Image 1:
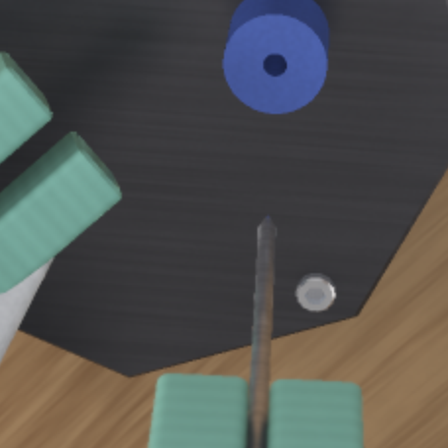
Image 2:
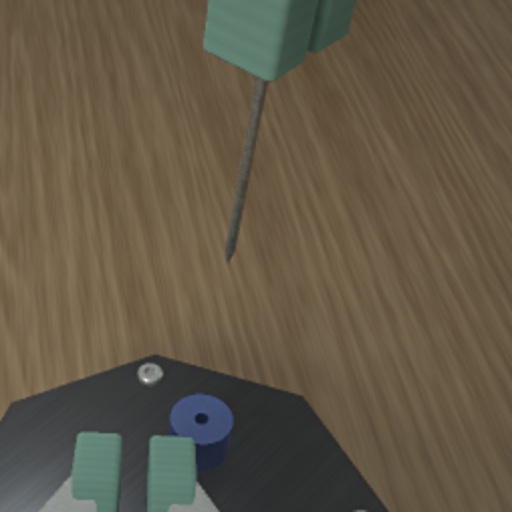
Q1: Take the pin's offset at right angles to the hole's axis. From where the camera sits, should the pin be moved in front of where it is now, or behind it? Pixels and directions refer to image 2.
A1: in front
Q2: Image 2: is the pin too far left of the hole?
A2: no
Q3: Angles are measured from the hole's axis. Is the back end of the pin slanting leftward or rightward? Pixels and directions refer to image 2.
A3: It slants rightward.
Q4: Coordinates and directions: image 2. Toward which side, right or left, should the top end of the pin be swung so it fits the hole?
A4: left
